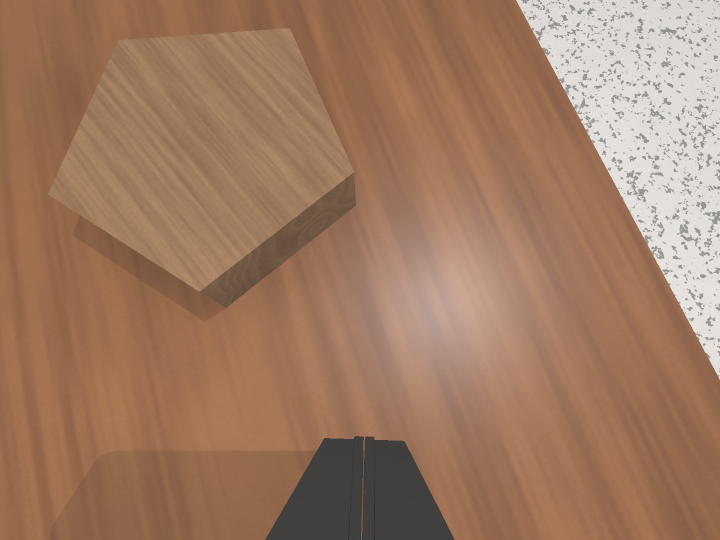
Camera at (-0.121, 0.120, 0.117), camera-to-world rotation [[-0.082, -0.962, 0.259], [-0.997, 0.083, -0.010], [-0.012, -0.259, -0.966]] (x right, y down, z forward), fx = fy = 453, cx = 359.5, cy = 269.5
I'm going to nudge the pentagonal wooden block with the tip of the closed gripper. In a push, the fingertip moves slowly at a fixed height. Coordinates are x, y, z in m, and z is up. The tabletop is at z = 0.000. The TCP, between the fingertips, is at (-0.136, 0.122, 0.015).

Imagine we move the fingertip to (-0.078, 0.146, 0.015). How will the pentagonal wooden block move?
It slides along with almost no turn.
